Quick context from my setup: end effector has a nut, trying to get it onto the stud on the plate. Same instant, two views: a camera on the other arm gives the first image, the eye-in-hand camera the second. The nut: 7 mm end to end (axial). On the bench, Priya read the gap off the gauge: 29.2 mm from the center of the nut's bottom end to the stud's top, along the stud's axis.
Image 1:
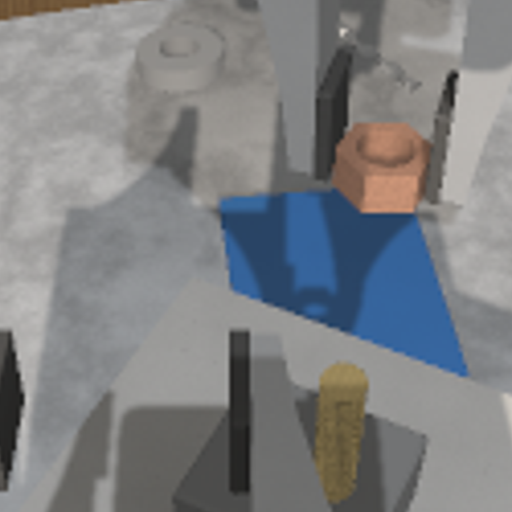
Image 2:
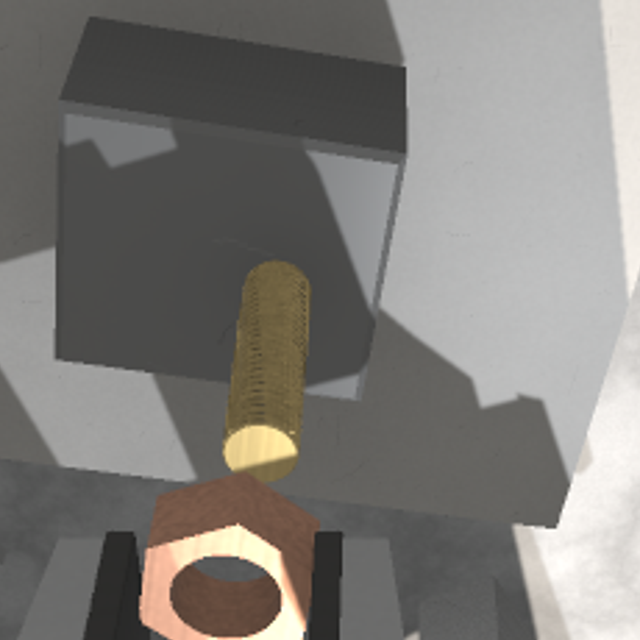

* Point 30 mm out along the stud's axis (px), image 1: (357, 245)
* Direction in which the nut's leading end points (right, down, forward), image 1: [0.02, 0.65, 0.76]
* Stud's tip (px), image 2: (260, 454)
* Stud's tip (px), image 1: (344, 380)

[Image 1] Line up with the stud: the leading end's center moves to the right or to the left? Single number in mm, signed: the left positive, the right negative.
2.6

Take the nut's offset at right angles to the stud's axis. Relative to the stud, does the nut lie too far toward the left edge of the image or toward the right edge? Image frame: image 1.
It lies too far toward the right edge.

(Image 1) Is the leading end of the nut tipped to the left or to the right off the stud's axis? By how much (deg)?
0°
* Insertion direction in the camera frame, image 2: [0.00, -0.68, 0.73]
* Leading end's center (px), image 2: (233, 541)
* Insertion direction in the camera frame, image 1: [0.03, 0.63, 0.78]
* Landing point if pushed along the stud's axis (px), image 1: (367, 317)
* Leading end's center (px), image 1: (382, 185)
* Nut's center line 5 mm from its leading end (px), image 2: (228, 582)
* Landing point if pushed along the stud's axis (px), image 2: (257, 336)

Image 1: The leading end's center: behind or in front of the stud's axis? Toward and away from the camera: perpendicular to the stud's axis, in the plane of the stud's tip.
Behind

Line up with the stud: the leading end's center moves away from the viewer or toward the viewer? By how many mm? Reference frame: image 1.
13.9 mm toward

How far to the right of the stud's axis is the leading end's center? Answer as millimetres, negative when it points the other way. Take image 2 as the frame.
-1.6
